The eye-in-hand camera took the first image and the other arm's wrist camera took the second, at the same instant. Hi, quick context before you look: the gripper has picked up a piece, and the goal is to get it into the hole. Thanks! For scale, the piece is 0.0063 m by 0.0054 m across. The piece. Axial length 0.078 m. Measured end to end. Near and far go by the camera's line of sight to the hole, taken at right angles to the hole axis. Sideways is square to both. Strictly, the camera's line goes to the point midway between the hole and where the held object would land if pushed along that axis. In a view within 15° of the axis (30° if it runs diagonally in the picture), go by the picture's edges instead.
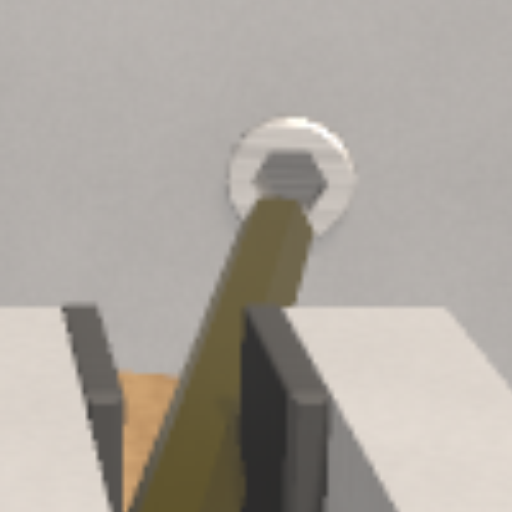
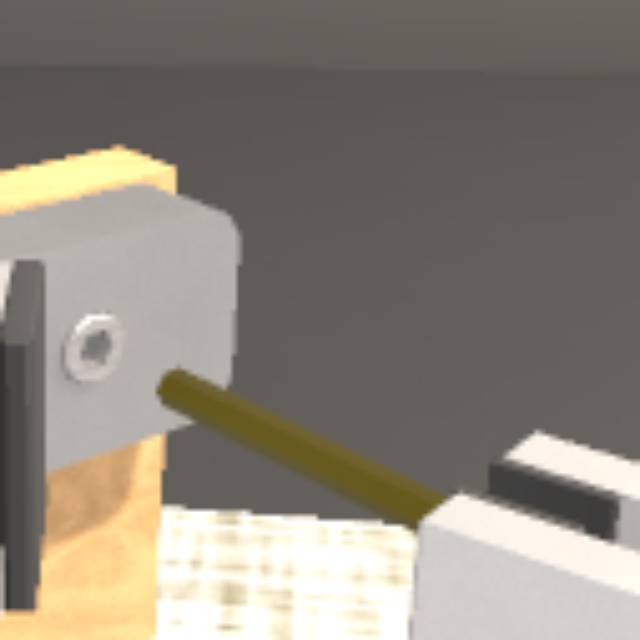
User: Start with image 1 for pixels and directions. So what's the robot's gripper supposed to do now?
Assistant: It's lined up and straight, so slide it straight in.
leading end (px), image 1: (276, 228)
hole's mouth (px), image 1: (289, 183)
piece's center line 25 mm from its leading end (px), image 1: (250, 309)
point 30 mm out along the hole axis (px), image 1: (261, 267)
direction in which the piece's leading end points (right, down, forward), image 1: [0.23, -0.21, 0.95]
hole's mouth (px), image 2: (96, 350)
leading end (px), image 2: (170, 386)
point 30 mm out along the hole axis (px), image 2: (228, 415)
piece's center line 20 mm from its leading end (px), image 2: (263, 432)
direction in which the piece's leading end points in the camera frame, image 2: [-0.65, -0.24, 0.72]
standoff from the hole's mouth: 17 mm
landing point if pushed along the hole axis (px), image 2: (97, 349)
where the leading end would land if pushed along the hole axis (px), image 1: (291, 183)
